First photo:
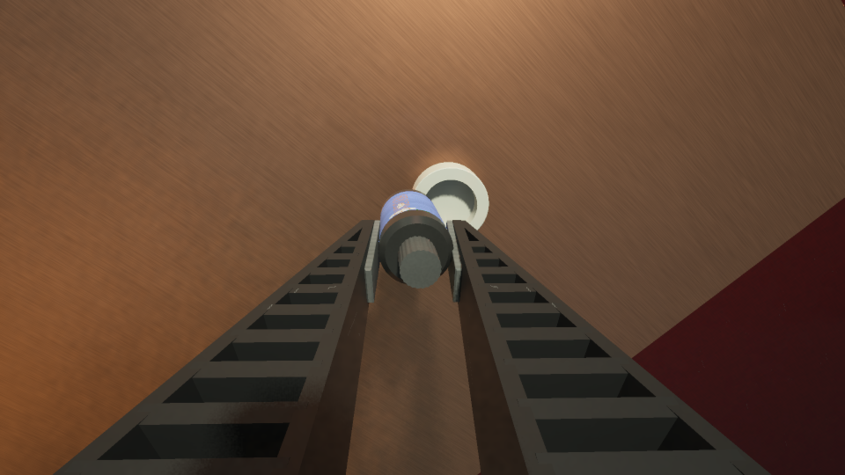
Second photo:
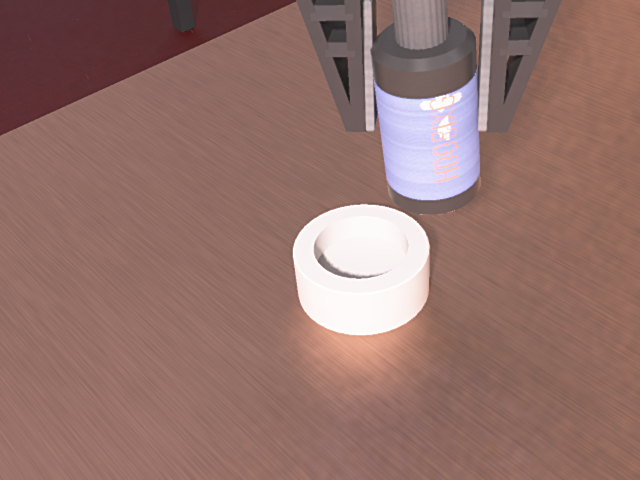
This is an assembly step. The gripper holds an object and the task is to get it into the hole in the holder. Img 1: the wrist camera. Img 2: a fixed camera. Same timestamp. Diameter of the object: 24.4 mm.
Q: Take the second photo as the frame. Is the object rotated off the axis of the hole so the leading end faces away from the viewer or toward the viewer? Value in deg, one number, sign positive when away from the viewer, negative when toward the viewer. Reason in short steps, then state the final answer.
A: If it were straight, the object would be seen about 53° from end-on
It's seen about 51° from end-on
Its back end leans 53 - 51 = 2° toward the viewer, so its leading end points away from the viewer
Answer: +2
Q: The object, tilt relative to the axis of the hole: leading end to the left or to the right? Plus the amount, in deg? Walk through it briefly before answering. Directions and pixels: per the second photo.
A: Leading end at (434,190)
50 mm back along its center line: (420,19)
If it were straight, that would be at (436,15)
The difference has a component of 16.2 px to the left
At about 4.45 px/mm, that's 16.2 / 4.45 = 3.6 mm
Its back end leans asin(3.6 / 50) = 4° that way, so its leading end points to the right
Answer: Right, 4°
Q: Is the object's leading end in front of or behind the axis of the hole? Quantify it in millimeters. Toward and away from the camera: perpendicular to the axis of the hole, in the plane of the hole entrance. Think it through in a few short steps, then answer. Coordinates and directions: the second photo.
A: The second photo: leading end at (434,190), hole at (360,246)
The first photo: leading end at (408,215), hole at (450,206)
Let g be the gap along the axis, d the offset away from the second photo's camera, and s the offset to the right in the second photo
s ≈ 20.8 mm
In the second photo it looks 13.6 mm out along the axis: 0.75 g + 0.66 d - 0.04 s = 13.6
In the first photo it looks -3.0 mm out along the axis: 0.3 g + 0.91 d - 0.29 s = -3.0
Solving: g = 23.0 mm, d = -4.2 mm
Answer: In front, 4.2 mm
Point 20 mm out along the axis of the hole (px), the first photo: (454,218)
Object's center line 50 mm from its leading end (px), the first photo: (418,259)
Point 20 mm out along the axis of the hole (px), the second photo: (357,191)
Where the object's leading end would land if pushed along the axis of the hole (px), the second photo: (433,253)
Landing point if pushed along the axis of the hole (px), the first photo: (408,201)
